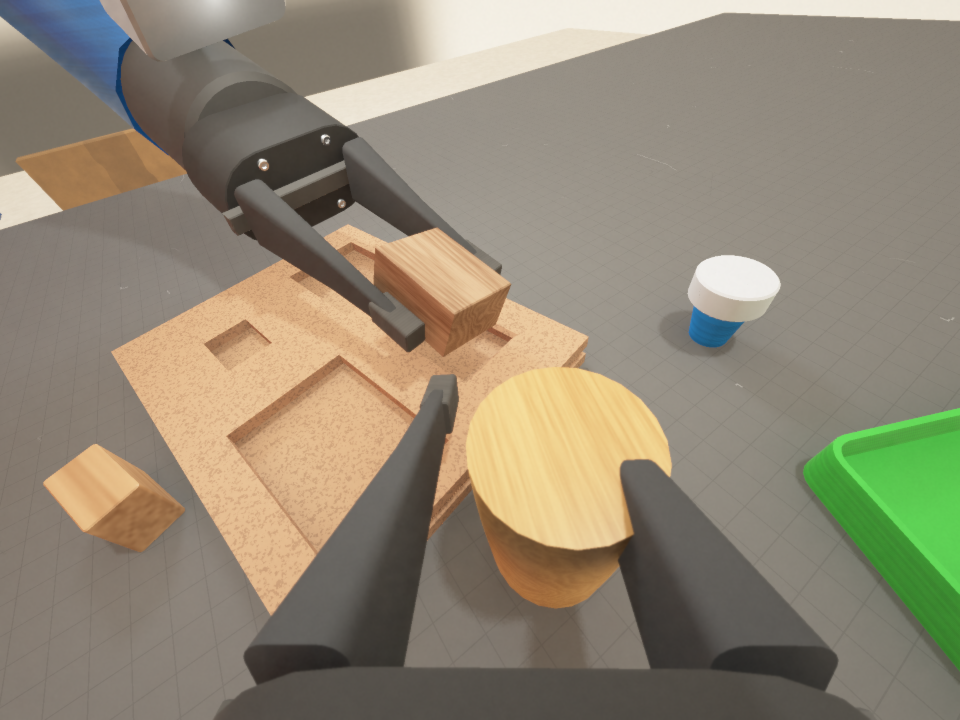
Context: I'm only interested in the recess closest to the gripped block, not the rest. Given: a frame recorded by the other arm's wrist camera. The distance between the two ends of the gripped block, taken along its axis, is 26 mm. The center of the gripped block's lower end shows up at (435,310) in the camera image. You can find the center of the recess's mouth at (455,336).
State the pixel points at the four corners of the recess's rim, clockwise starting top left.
(400,337), (447,301), (512,335), (465,379)
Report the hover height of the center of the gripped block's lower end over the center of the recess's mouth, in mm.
23.7
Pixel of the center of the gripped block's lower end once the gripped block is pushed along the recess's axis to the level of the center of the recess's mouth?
(443,345)
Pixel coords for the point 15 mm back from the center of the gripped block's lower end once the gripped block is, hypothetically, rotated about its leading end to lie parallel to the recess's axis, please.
(429,284)
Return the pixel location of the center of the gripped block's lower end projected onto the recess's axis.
(448,301)
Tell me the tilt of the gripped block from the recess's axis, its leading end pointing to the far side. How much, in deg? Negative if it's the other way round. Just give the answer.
4.6
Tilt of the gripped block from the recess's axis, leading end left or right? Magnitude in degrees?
19.0 degrees left
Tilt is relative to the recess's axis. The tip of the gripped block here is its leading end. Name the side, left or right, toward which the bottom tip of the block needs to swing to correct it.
right
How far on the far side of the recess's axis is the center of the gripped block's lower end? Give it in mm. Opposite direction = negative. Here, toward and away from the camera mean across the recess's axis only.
-4.6
